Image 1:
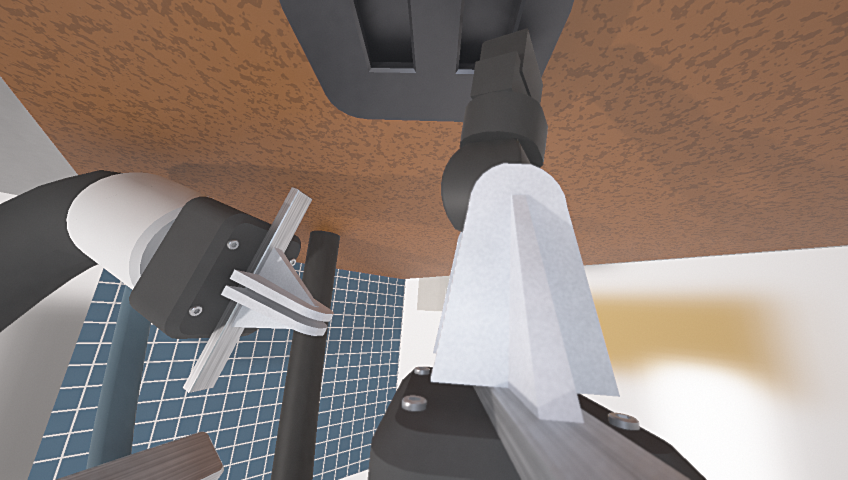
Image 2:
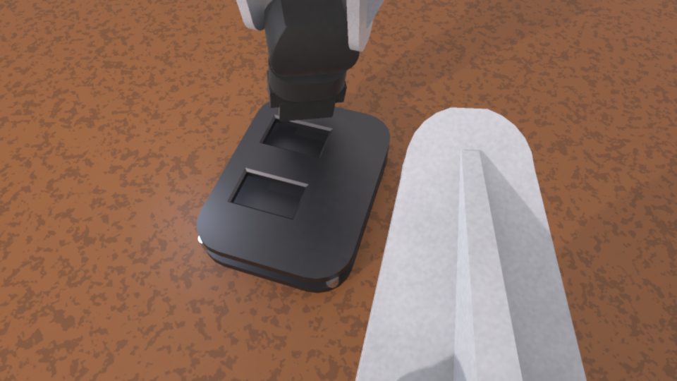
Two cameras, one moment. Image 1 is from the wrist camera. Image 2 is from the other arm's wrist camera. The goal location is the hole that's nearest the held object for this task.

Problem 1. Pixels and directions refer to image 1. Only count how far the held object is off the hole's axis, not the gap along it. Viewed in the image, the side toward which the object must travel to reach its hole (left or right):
Left
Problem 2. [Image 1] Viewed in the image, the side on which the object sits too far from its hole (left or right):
Right
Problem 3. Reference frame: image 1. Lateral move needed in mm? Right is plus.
-8.9 mm
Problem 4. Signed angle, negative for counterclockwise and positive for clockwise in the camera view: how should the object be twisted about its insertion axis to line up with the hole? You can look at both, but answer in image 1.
29°
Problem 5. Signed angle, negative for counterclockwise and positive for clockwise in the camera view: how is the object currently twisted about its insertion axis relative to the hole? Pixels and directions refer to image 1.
-29°
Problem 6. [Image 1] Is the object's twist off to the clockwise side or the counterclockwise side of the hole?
counterclockwise
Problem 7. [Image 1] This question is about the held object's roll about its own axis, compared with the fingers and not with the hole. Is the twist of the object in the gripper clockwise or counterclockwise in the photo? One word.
counterclockwise
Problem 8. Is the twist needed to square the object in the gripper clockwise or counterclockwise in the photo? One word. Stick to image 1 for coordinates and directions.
clockwise
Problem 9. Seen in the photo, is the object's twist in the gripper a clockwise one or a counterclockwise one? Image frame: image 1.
It's a counterclockwise twist.
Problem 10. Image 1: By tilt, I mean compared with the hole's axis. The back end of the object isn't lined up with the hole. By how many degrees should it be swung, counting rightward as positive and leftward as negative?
+8°
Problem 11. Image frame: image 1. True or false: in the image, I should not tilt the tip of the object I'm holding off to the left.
False
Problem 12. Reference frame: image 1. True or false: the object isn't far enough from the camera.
False
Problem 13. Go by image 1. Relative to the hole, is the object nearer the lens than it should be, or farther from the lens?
Farther
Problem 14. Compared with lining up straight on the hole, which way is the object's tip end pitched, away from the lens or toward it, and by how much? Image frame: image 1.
Toward the lens, 8°
